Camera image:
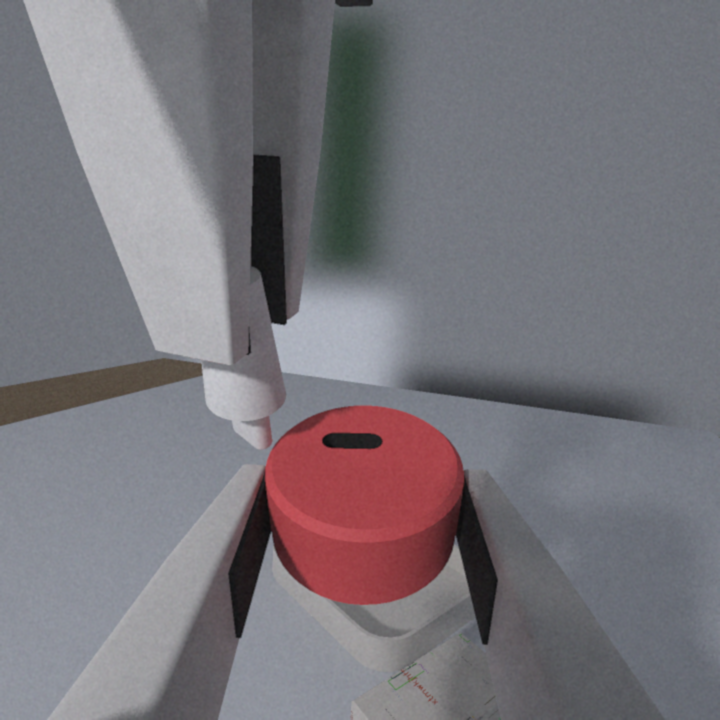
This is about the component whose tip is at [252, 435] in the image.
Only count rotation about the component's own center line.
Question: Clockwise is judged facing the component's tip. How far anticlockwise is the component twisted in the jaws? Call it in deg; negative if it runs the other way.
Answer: 25
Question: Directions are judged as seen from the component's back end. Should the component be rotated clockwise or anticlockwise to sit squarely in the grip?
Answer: Anticlockwise
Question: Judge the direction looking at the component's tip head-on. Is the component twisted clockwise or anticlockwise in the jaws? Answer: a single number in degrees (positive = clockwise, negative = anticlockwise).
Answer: -25
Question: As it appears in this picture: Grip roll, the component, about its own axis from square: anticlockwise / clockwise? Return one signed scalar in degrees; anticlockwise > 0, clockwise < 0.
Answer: -25
